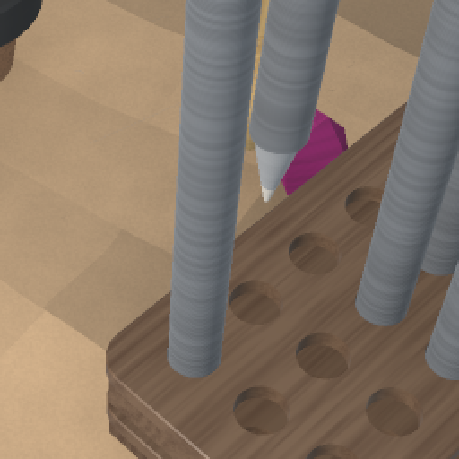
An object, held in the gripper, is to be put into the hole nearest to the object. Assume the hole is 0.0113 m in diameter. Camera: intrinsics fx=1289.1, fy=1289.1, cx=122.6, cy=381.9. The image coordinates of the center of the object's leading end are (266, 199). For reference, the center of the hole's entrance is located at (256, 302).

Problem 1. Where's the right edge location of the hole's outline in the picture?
(283, 306)
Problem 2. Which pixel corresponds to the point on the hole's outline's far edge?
(259, 281)
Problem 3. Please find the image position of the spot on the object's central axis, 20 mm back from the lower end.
(280, 124)
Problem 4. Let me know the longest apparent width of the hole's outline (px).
54
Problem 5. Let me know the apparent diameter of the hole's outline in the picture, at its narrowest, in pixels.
44
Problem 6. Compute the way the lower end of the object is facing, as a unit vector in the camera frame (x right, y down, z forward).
[-0.03, 0.54, 0.84]
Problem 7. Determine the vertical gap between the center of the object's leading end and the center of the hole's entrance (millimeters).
32.0
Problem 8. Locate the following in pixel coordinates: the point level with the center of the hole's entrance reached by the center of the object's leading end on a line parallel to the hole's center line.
(252, 299)
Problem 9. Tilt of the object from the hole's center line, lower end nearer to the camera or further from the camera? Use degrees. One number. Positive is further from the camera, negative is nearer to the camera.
-1
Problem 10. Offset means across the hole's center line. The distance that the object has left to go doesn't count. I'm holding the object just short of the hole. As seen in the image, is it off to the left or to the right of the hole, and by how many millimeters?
To the left, 0.9 mm
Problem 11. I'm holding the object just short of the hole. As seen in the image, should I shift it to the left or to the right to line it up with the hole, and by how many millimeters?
To the right, 0.9 mm
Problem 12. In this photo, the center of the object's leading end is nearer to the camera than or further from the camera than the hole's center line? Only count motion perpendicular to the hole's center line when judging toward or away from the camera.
further
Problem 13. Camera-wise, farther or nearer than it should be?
Farther
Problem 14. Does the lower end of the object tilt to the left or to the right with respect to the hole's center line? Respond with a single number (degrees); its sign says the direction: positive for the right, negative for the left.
-2
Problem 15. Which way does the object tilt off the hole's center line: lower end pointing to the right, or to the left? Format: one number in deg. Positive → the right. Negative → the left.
-2
